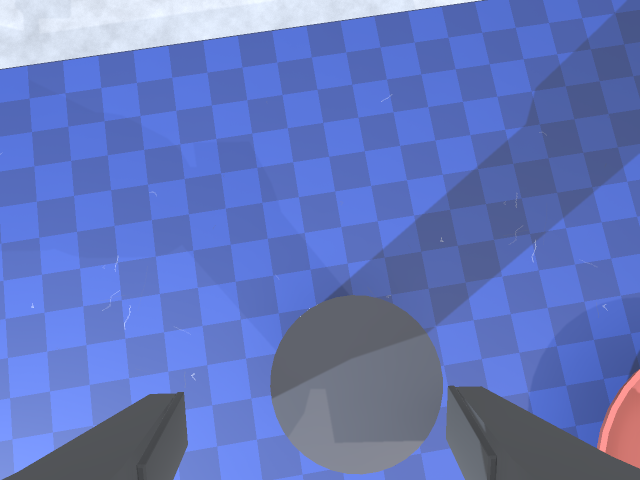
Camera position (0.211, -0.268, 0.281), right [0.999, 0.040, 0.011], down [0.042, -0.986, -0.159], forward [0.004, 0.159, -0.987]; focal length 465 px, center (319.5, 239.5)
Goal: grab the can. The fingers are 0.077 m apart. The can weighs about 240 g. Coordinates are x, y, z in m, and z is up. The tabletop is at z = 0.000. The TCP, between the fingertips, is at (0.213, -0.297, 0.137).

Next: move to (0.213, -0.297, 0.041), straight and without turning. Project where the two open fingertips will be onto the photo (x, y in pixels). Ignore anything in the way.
(239, 375) and (392, 372)

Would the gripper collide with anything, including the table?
Yes.
